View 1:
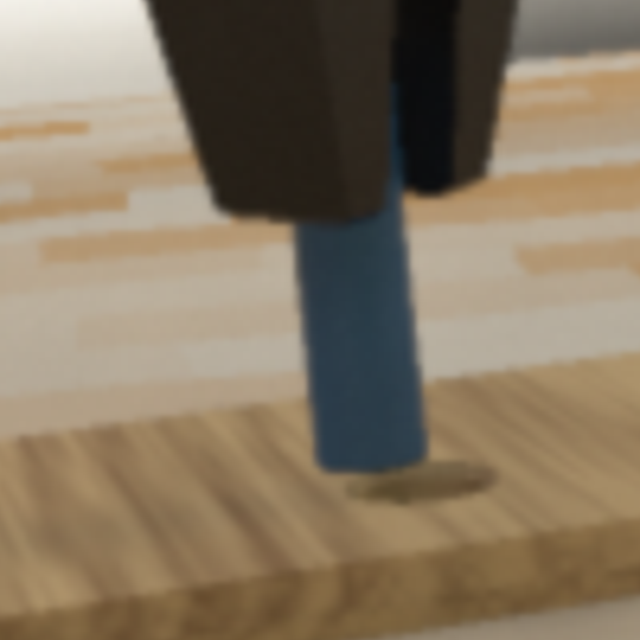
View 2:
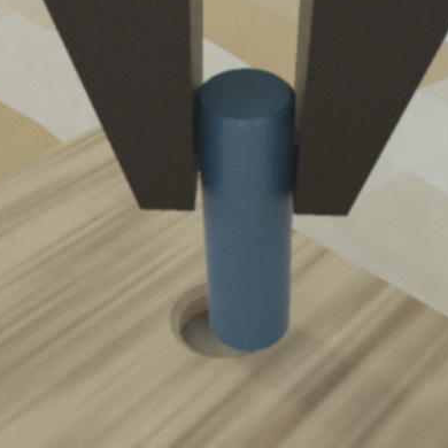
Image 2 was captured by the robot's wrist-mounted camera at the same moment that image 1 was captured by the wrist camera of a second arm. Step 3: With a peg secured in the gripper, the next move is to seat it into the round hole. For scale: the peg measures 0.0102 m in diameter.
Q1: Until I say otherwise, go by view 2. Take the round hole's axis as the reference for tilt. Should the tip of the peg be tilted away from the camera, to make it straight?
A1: No

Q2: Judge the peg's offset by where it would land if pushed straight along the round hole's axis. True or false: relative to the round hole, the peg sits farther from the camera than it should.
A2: False

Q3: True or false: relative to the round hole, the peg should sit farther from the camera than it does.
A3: True

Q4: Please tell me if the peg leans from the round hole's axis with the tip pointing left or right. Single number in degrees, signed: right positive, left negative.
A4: 2.5

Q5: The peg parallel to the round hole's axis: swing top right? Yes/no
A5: yes

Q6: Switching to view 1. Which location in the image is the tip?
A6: [372, 463]

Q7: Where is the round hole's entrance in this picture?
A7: [421, 482]

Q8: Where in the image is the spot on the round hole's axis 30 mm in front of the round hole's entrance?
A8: [395, 149]

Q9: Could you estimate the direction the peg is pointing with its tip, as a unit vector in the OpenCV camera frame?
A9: [0.10, 0.99, 0.06]

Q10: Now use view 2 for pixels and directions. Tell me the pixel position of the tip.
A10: [249, 321]

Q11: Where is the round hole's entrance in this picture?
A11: [223, 317]

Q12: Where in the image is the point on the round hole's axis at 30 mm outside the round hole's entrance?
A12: [226, 128]

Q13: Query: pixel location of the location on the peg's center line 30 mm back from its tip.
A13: [246, 134]

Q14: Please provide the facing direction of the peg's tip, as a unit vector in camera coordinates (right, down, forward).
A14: [0.00, 0.77, 0.64]

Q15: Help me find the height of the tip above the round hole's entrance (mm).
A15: 2.3 mm

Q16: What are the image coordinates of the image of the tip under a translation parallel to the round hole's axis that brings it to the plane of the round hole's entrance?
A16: [249, 334]

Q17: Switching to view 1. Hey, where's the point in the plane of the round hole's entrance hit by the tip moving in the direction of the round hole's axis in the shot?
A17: [374, 489]
